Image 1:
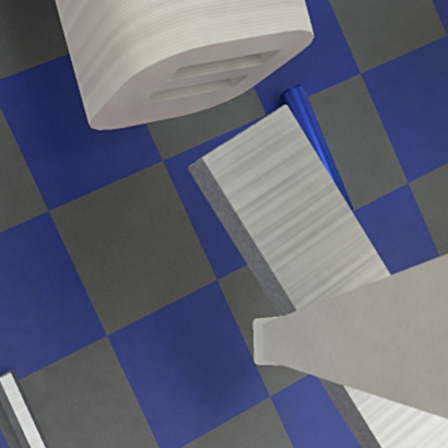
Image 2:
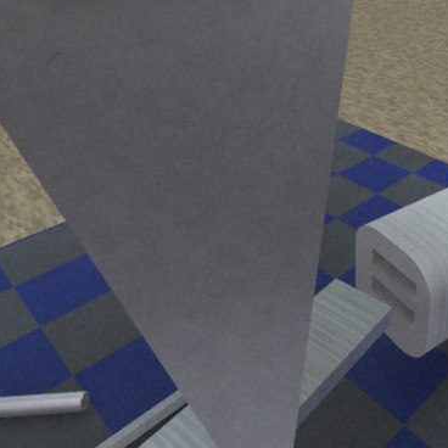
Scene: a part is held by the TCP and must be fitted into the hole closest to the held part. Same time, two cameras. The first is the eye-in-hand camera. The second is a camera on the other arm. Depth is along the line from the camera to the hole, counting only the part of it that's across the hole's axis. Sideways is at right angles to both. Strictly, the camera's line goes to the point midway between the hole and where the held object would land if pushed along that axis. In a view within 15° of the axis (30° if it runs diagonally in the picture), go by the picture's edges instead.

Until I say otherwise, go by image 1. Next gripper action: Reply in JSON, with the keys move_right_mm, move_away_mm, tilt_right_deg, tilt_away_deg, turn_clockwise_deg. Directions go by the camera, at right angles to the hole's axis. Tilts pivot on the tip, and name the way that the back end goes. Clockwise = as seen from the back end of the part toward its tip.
{"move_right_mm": 1.0, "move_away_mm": -3.1, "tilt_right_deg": -16, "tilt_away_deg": -8, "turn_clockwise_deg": 1}
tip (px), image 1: (236, 135)
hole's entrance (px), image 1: (223, 65)
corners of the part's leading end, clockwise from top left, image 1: (187, 167), (201, 156), (286, 103), (268, 116)
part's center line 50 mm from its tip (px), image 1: (372, 357)
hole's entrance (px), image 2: (393, 273)
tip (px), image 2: (363, 299)
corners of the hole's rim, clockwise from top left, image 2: (372, 247), (416, 285), (415, 301), (372, 263)
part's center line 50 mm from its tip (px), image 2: (237, 422)
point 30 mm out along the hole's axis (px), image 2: (312, 316)
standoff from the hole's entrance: 1.2 cm
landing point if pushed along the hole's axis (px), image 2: (394, 282)
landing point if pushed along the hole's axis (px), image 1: (219, 71)
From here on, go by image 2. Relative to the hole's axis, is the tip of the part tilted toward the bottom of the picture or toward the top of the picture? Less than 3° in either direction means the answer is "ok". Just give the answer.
up
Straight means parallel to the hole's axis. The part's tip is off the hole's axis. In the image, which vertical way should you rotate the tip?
Down
